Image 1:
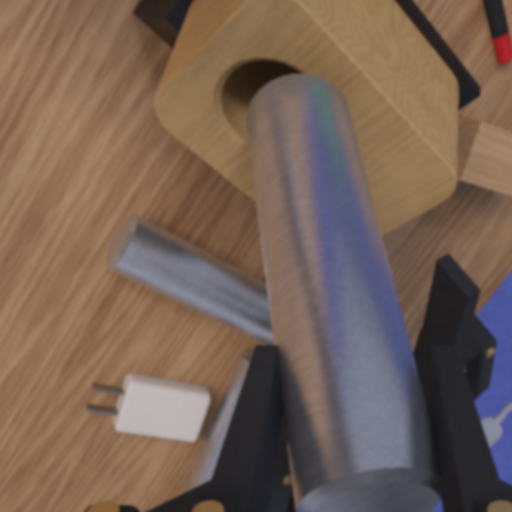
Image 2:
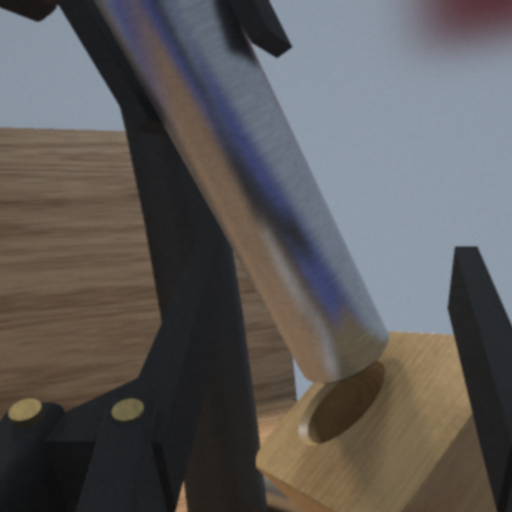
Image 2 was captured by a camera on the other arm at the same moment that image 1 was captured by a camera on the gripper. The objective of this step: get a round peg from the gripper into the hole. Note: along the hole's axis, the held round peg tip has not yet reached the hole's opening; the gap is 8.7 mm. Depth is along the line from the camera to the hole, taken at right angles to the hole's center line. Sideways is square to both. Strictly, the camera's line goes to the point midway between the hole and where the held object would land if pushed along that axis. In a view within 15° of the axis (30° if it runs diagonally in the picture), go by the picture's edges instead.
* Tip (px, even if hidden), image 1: [297, 118]
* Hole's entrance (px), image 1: [271, 112]
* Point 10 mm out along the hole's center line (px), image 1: [266, 134]
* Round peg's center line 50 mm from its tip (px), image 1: [322, 247]
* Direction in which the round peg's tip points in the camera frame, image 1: [-0.17, -0.84, 0.52]
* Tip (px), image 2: [347, 357]
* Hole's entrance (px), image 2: [340, 400]
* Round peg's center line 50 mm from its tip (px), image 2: [275, 216]
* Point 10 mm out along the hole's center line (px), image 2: [320, 379]
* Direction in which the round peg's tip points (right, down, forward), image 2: [0.41, 0.82, 0.40]
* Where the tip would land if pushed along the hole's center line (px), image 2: [365, 376]
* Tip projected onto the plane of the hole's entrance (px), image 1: [301, 98]

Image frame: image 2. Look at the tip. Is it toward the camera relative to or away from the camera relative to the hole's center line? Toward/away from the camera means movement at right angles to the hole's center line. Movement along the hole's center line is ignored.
Away

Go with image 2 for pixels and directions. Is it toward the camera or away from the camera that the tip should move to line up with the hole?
Toward

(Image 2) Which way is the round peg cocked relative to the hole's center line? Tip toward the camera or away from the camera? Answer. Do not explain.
Away

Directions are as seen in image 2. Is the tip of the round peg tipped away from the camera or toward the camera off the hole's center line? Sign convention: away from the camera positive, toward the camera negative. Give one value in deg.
6

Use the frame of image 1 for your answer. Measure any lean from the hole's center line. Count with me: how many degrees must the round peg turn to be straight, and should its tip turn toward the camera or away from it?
4 degrees, toward the camera.

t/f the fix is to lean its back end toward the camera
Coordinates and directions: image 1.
false
